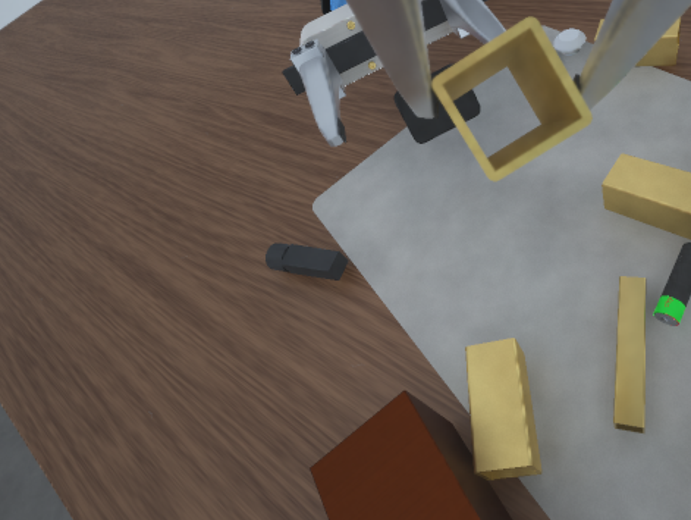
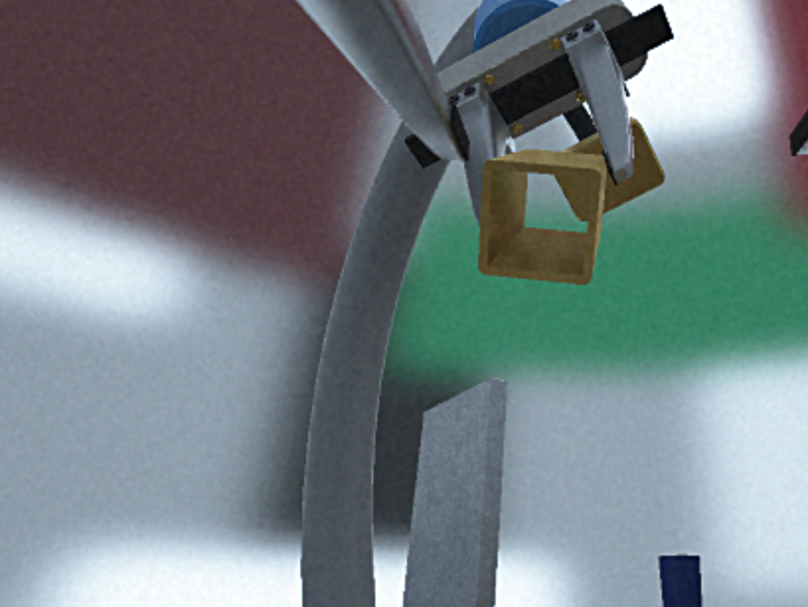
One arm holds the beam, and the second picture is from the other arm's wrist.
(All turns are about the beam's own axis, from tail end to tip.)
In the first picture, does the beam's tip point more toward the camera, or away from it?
away
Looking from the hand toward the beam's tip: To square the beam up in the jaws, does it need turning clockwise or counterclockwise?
clockwise
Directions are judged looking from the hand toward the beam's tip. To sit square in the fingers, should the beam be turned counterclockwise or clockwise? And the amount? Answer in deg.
clockwise, 31.1 degrees
